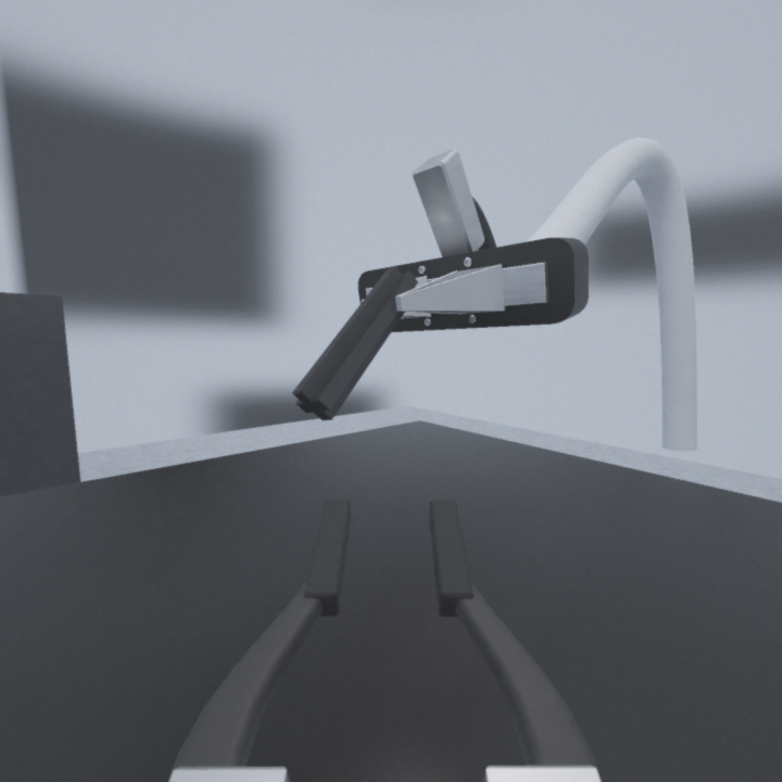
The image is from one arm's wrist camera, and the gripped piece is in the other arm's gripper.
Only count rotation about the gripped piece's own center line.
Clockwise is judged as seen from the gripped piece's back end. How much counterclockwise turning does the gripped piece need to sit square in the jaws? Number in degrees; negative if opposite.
+13
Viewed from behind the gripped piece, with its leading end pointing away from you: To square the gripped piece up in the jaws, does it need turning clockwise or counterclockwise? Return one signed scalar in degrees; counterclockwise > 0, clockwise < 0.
+13
